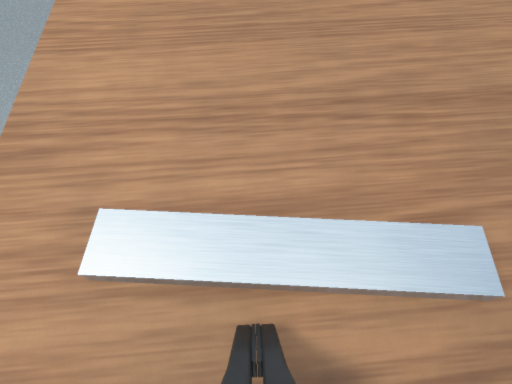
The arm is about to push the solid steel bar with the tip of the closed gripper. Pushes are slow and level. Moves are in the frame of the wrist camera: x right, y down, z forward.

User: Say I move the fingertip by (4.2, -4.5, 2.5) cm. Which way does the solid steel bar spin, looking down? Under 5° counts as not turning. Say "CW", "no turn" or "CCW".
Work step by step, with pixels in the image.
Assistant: The push goes from (255, 330) to (333, 226).
In the image, it goes mostly up.
The center of mass is at (286, 253).
The push's line passes right of the center of mass.
Pushing up, right of the center of mass, turns it counterclockwise.
Answer: CCW
